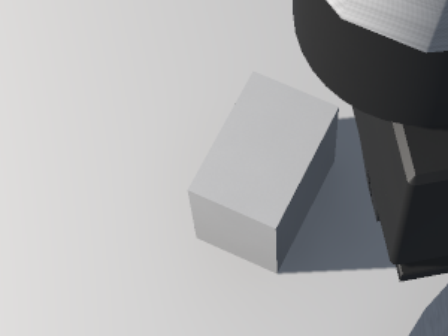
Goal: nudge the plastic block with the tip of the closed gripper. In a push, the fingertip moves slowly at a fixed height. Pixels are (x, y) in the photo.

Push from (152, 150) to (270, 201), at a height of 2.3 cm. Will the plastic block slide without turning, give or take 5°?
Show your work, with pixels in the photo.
In the photo, it goes mostly right.
The center of mass is at (265, 174).
The push's line passes below the center of mass.
Pushing right, below the center of mass, turns it counterclockwise.
Answer: No
